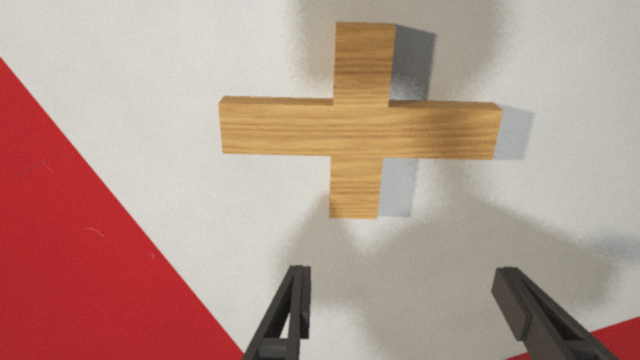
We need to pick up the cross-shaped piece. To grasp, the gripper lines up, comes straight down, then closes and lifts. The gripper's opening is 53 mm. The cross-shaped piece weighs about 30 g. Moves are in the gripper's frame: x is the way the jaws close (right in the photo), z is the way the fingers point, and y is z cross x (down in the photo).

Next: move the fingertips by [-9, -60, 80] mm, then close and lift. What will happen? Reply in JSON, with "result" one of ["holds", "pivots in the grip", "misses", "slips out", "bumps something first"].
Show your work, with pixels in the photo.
Open fingertips: [292, 28] and [425, 28]
Their height above the table: 6 mm
Way in: clear.
The fingers overlap it by 6 mm from their tips.
Width at the pads: 22 mm
Once gripped, the pads press on it head-on.
Weight: about 30 g
Center of mass: [357, 127], 42 mm horizontally from the middle of where it's gripped
The pads can hold that.
Answer: {"result": "holds"}

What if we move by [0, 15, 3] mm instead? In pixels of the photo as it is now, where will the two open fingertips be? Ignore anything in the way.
[311, 310] and [480, 311]
